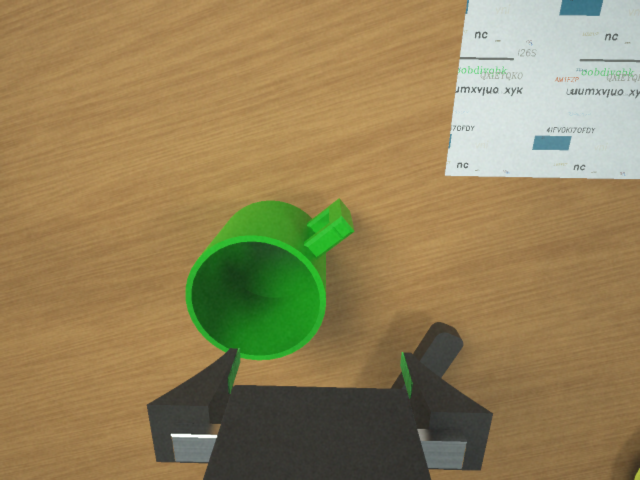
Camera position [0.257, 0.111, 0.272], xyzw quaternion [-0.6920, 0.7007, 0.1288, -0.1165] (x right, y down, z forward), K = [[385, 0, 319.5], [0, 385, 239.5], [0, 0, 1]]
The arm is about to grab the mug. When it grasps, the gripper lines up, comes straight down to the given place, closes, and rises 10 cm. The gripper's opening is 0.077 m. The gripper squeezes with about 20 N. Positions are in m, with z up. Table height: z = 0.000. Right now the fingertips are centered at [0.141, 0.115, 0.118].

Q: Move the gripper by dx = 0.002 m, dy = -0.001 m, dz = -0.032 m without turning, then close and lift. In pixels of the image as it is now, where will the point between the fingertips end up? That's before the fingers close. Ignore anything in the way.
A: [322, 317]

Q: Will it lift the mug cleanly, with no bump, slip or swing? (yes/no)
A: no
